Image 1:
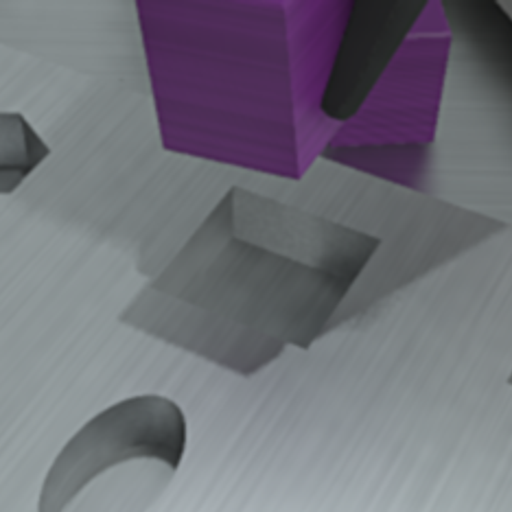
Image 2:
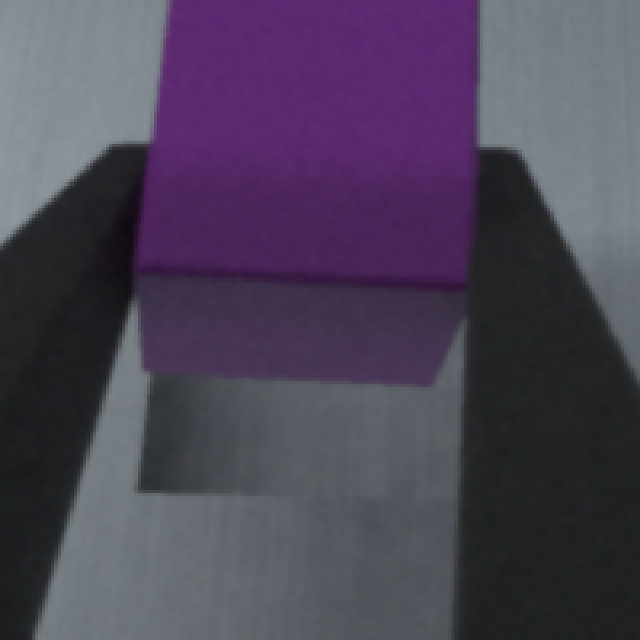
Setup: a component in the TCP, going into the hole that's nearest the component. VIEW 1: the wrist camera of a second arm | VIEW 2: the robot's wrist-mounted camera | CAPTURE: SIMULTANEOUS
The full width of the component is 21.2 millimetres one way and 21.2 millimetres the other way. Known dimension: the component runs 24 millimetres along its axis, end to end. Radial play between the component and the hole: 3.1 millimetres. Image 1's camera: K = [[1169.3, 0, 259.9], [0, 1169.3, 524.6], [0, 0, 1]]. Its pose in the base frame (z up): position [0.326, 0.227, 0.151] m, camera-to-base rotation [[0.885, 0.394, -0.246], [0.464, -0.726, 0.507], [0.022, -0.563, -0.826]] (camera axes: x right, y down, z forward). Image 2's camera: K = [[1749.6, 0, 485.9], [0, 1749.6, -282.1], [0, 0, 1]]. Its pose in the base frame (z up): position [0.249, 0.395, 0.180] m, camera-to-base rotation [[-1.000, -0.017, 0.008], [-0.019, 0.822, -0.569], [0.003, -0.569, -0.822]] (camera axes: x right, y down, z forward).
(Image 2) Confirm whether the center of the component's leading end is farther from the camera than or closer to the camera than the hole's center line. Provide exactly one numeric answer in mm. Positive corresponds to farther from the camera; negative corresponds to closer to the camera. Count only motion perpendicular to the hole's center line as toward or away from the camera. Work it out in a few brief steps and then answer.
Image 2: leading end at (299, 238), hole at (310, 330)
Image 1: leading end at (265, 124), hole at (268, 263)
Let g be the gap along the axis, d the offset away from image 2's camera, and s the offset to the right in image 2
s ≈ 1.1 mm
In image 2 it looks 6.6 mm out along the axis: 0.28 g + 0.96 d - 0.01 s = 6.6
In image 1 it looks 19.0 mm out along the axis: 0.73 g - 0.68 d + 0.08 s = 19.0
Solving: g = 25.4 mm, d = -0.5 mm
Final answer: -0.5
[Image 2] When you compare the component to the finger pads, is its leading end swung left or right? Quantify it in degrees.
left, 8°
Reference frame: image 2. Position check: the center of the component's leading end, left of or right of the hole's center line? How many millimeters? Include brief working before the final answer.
Leading end at (299, 238), hole at (310, 330)
Gap along the axis ≈ 25.4 mm
Pushed straight in, it lands at (323, 331)
Its miss has a component of 12.6 px right
Scale that way ≈ 11.5 px/mm
Offset = 12.6 / 11.5 = 1.1 mm
Final answer: right, 1.1 mm
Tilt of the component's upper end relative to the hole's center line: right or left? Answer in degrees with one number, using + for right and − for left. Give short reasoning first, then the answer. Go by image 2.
Leading end at (299, 238)
20 mm back along its center line: (314, 143)
If it were straight, that would be at (274, 141)
The difference has a component of 38.6 px right
At about 15.09 px/mm, that's 38.6 / 15.09 = 2.6 mm
Its upper end leans asin(2.6 / 20) = 7° that way, so its leading end points left
Final answer: 7
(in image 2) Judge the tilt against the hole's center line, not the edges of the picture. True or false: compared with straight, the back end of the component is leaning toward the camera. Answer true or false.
true
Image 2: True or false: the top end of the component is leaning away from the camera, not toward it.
False
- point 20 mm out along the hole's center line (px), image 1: (271, 159)
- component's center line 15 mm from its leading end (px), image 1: (254, 23)
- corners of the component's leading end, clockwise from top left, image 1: (236, 74), (360, 99), (297, 180), (169, 150)
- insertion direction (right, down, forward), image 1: [-0.02, 0.56, 0.83]
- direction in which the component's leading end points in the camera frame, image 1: [0.10, 0.61, 0.79]
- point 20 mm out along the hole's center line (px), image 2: (290, 259)
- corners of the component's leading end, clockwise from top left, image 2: (181, 105), (433, 122), (425, 381), (150, 367)
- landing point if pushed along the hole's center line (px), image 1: (261, 260)
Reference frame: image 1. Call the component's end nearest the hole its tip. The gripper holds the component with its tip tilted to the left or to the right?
The tip is tilted to the right.
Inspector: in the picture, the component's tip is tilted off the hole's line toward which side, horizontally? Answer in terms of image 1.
Right
